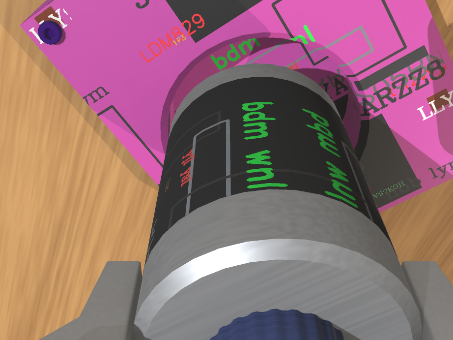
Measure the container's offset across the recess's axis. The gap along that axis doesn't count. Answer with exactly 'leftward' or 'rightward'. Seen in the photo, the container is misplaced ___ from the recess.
leftward
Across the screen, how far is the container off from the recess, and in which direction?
2.7 mm to the left
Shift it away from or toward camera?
Away
